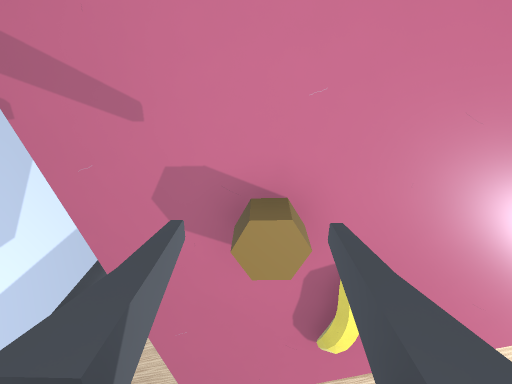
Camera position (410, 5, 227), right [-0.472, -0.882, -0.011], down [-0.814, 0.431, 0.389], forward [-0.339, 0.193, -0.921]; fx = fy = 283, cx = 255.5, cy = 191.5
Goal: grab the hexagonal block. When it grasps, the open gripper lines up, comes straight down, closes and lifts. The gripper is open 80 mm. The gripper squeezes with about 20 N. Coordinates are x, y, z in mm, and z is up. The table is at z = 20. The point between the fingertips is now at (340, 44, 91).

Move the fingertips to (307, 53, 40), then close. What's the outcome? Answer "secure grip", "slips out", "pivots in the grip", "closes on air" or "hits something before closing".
secure grip

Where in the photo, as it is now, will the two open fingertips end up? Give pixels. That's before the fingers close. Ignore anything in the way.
(215, 231) and (320, 233)

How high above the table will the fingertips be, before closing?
20 mm
